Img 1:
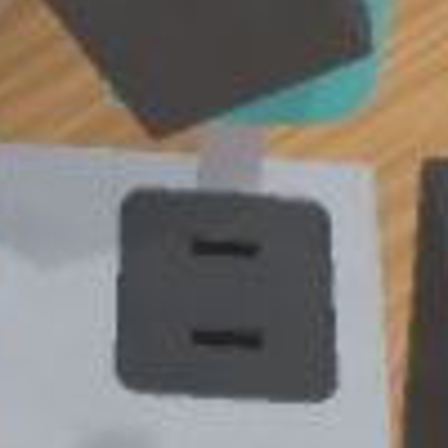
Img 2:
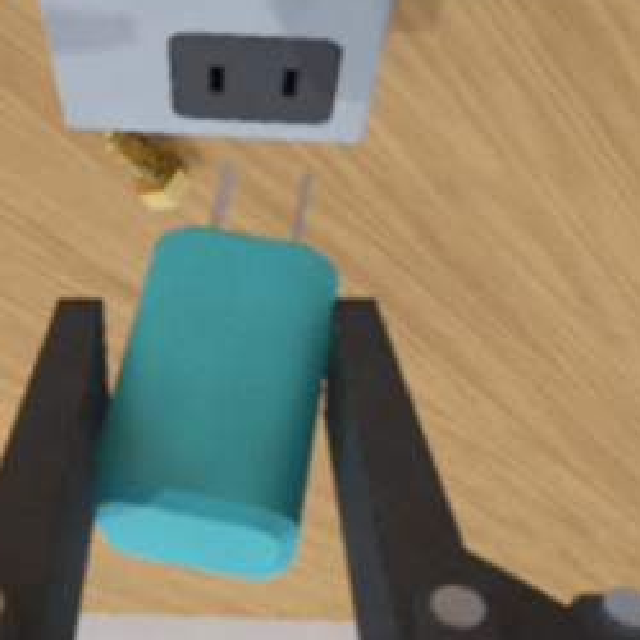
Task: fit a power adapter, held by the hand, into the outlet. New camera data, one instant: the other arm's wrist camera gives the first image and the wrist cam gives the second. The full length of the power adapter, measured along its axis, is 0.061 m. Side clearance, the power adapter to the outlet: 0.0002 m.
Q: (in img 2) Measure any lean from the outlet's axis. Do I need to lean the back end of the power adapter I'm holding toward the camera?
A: No.
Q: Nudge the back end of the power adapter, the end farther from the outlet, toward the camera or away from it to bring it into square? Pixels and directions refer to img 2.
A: Away from it
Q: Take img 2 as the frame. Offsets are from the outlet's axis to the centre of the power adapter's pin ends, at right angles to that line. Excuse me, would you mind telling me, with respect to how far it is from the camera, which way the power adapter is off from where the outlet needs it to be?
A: Too near the camera
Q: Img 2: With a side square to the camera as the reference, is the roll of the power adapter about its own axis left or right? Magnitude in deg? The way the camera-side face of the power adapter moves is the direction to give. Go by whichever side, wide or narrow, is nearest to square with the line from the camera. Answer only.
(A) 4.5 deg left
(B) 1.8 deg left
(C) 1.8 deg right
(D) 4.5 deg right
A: A
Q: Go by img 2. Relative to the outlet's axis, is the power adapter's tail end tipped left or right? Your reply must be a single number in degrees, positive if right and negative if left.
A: -7.4
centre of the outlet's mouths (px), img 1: [225, 291]
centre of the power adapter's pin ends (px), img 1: [228, 135]
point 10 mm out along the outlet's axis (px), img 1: [234, 230]
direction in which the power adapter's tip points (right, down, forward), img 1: [0.00, 0.60, 0.80]
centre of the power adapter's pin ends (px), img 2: [267, 177]
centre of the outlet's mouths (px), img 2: [253, 81]
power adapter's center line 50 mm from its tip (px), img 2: [205, 466]
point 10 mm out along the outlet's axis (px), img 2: [250, 128]
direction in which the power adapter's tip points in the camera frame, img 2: [0.20, -0.83, 0.52]
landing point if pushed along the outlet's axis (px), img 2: [272, 76]
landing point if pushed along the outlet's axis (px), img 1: [210, 267]
